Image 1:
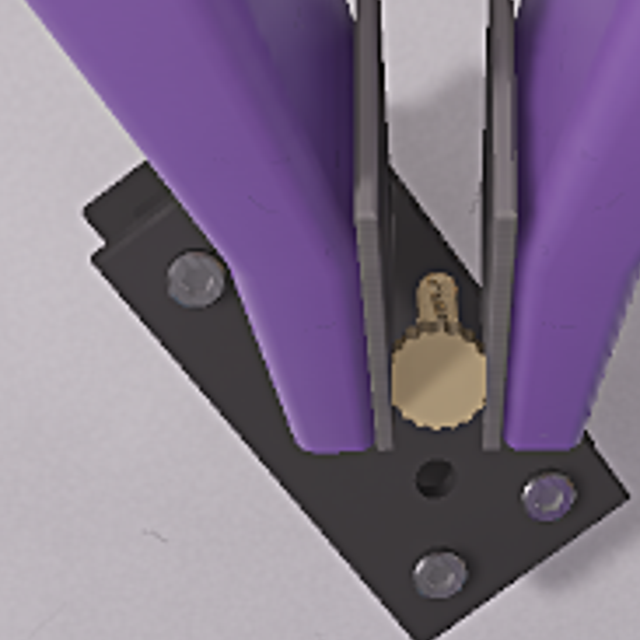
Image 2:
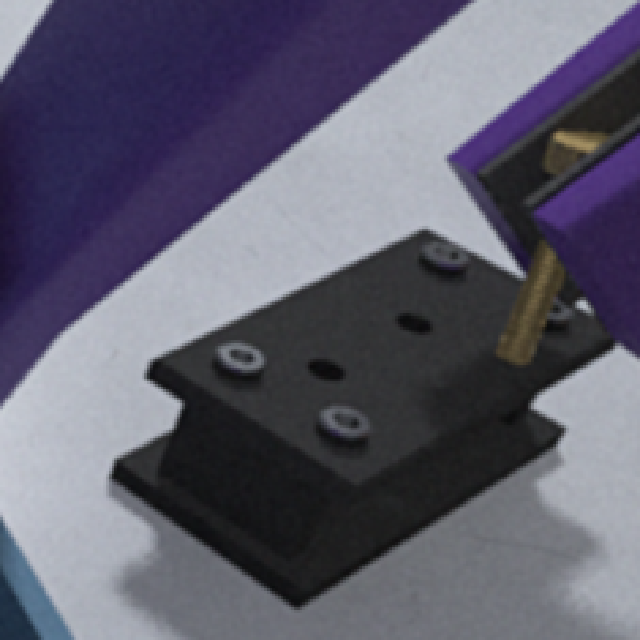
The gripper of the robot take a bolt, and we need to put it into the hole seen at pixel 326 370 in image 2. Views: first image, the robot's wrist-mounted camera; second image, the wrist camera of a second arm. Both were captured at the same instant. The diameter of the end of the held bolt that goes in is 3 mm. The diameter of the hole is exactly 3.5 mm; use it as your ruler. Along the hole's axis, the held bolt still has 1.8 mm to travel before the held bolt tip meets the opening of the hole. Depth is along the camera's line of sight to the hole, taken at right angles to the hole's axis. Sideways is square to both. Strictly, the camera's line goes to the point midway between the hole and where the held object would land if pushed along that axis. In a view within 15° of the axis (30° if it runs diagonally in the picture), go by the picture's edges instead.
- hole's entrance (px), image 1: (436, 479)
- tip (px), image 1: (437, 290)
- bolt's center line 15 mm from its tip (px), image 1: (438, 356)
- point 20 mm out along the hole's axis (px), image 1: (490, 590)
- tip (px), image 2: (512, 357)
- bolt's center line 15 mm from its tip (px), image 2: (576, 198)
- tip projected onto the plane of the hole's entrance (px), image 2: (503, 373)
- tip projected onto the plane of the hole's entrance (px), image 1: (432, 282)
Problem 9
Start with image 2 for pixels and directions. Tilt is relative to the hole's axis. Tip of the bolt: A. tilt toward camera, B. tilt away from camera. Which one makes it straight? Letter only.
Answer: B
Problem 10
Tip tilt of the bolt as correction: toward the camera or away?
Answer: As correction, the tip should be tilted 10° away from the camera.
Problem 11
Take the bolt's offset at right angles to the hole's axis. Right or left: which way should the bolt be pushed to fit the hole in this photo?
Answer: It should be pushed to the left.
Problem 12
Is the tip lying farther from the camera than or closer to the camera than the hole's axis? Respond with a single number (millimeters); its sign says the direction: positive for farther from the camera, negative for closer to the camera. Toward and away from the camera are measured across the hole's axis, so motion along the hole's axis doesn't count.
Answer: 9.8
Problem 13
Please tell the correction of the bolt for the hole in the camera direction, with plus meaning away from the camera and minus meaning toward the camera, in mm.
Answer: -9.8 mm
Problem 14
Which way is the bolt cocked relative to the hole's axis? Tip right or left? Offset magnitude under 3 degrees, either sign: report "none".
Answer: right
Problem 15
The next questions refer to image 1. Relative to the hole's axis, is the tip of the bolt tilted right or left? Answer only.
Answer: right
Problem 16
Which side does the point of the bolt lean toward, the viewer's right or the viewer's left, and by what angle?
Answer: The viewer's right, 10°
